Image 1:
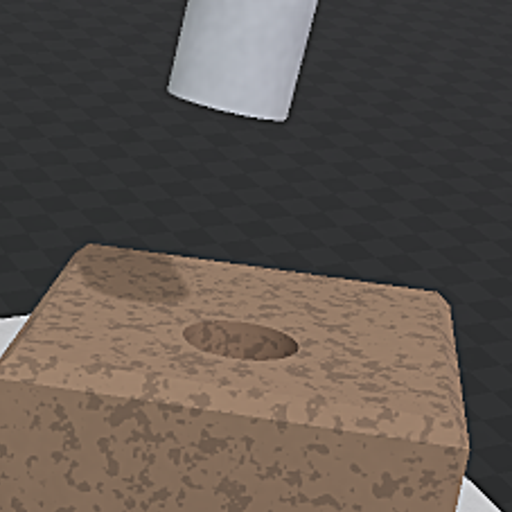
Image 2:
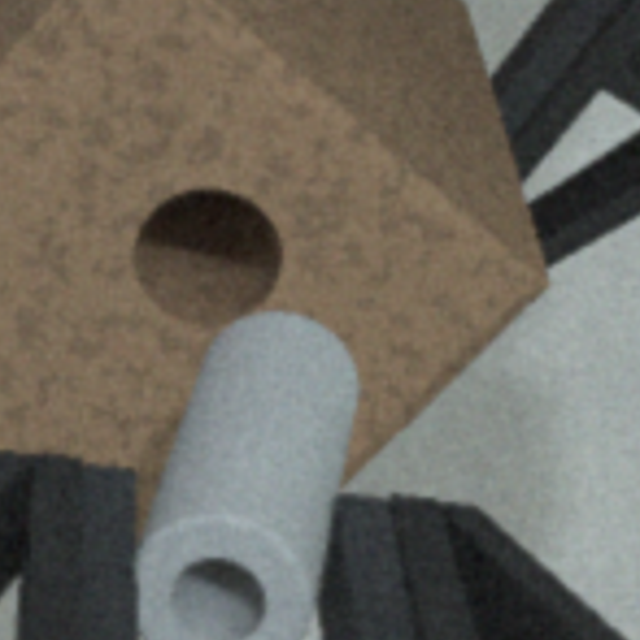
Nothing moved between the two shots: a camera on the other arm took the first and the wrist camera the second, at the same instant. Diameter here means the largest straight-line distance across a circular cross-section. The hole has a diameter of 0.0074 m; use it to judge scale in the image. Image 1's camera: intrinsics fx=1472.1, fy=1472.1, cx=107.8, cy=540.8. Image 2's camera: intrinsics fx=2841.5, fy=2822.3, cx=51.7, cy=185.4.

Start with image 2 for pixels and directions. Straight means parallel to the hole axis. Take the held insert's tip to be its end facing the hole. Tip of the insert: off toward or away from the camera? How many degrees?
Away, 2°
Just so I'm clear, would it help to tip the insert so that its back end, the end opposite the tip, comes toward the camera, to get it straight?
No
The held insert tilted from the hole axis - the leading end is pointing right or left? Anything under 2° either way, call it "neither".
Right
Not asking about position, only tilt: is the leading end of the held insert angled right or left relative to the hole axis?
Right
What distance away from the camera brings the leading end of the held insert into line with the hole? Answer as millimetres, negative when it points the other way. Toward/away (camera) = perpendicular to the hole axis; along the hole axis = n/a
0
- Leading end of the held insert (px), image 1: [227, 104]
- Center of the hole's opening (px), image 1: [240, 339]
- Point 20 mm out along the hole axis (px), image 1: [287, 9]
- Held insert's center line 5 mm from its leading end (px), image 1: [248, 15]
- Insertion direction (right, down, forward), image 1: [-0.09, 0.89, 0.45]
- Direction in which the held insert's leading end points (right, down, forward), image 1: [-0.22, 0.89, 0.39]
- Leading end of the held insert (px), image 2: [278, 385]
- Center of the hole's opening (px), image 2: [207, 257]
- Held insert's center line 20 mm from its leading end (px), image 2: [222, 587]
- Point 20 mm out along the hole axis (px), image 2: [207, 428]
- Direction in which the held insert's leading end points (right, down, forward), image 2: [0.18, -0.32, 0.93]
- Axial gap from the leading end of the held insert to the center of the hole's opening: 15 mm
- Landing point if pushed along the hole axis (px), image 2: [272, 264]
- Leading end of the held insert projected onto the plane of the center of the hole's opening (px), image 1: [196, 343]
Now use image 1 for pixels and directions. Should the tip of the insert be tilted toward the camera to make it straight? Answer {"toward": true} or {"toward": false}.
{"toward": false}
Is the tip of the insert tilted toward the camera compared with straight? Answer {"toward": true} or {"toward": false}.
{"toward": true}
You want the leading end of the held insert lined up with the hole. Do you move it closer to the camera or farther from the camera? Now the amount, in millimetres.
Farther, 2 mm
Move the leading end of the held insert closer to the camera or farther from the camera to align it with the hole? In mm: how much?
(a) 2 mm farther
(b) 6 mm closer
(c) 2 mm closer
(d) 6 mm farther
a
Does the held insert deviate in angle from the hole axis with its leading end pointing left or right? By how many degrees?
Left, 7°
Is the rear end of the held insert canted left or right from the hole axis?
Right
